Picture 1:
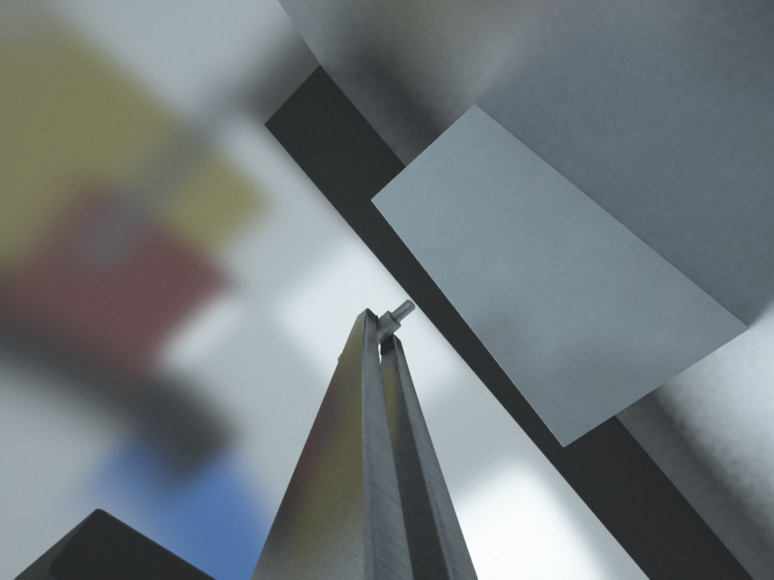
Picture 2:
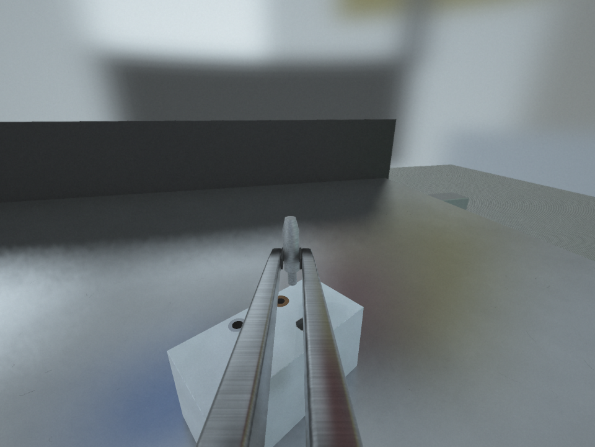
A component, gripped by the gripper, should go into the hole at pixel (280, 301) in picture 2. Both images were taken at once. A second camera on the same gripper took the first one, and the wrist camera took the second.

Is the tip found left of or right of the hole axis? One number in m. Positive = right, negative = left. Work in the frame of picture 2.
+0.0080
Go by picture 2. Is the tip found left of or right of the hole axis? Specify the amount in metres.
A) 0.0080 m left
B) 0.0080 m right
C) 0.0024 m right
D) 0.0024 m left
B
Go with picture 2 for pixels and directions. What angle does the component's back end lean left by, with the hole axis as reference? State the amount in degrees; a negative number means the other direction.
+1.2
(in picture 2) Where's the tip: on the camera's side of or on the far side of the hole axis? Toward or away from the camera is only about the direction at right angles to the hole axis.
Camera's side
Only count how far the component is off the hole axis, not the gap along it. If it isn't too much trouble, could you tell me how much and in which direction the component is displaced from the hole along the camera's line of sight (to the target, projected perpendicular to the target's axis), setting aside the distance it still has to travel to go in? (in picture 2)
4.4 mm toward the camera
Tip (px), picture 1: x=412, y=303
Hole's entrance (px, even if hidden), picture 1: x=450, y=290
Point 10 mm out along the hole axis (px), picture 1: x=433, y=303
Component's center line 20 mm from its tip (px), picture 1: x=379, y=331
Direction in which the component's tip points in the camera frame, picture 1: [0.74, -0.65, -0.20]
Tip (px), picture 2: x=292, y=283
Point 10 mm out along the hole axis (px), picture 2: x=279, y=288
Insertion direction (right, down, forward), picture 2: [0.00, 0.92, 0.38]
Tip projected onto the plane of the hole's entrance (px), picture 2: x=292, y=305
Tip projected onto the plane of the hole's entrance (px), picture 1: x=440, y=279
